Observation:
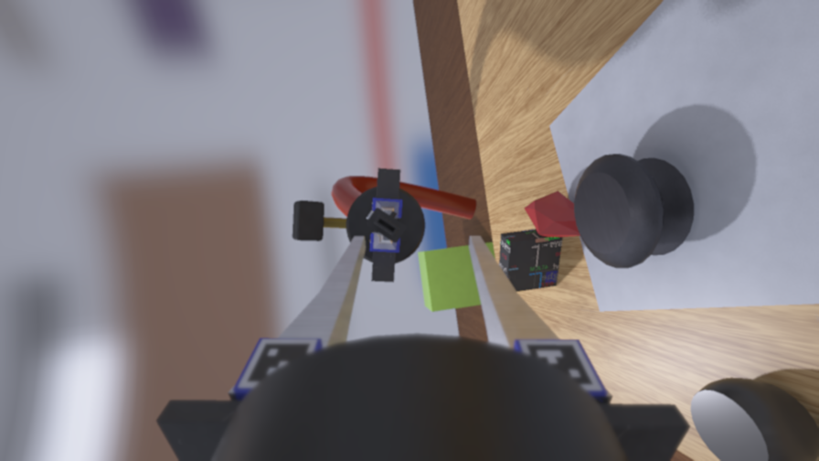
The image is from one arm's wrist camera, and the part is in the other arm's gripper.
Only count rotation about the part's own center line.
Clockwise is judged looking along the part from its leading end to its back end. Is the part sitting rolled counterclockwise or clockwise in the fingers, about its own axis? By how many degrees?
30 deg clockwise

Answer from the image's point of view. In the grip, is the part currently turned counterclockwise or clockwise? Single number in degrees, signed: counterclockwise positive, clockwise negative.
-30

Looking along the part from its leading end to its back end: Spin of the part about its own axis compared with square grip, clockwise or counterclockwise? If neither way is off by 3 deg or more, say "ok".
Clockwise

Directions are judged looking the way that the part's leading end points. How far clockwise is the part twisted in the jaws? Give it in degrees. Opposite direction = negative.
-30
